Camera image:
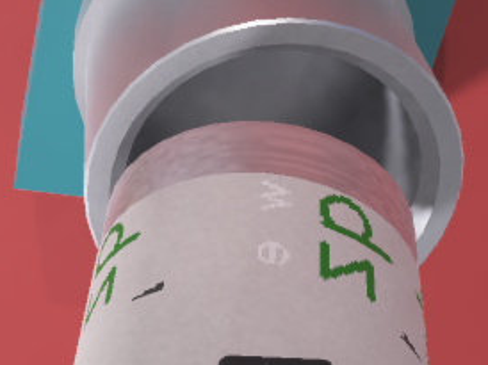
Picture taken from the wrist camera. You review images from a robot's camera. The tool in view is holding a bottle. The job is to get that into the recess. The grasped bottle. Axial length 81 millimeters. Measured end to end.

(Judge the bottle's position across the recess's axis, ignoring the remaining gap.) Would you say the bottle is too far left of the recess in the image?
Yes
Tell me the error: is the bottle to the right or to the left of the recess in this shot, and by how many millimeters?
To the left, 3.1 millimeters
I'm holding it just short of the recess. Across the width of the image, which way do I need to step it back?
To the right.
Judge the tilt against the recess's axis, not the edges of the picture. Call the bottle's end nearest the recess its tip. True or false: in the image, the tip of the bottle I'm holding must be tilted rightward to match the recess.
False
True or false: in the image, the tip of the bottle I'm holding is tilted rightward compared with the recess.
True
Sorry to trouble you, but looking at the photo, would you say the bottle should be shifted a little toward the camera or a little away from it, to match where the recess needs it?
away
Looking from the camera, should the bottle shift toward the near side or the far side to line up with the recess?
Far side
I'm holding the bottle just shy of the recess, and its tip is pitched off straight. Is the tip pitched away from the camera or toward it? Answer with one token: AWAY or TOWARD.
TOWARD
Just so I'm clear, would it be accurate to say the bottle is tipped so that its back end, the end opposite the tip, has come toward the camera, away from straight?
No
